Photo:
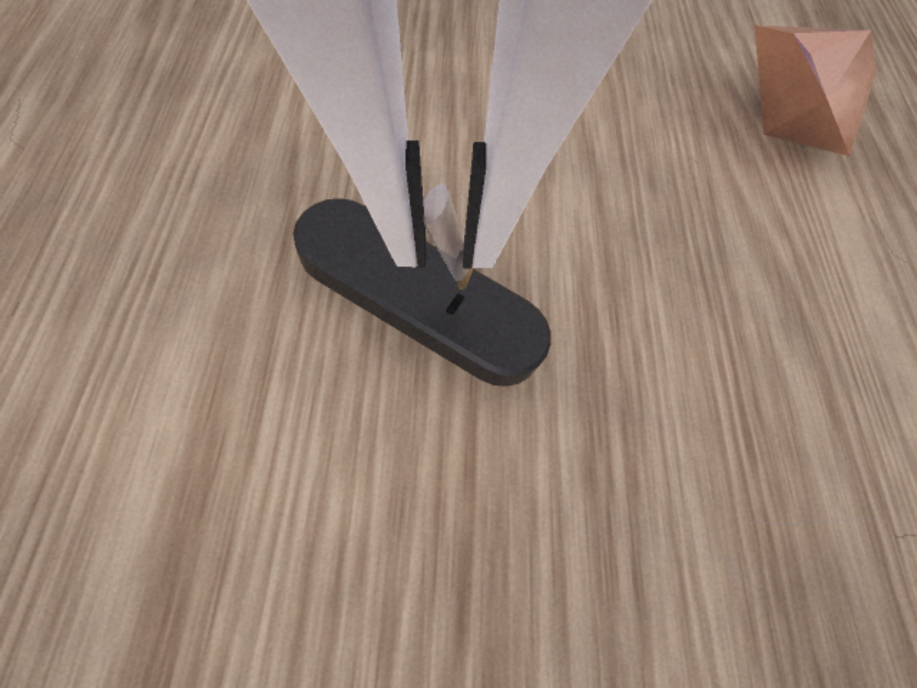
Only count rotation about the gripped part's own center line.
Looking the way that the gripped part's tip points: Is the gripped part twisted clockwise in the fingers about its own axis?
Yes

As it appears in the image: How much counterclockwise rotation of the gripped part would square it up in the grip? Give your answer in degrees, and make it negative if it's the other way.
20

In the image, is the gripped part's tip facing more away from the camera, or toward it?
Away
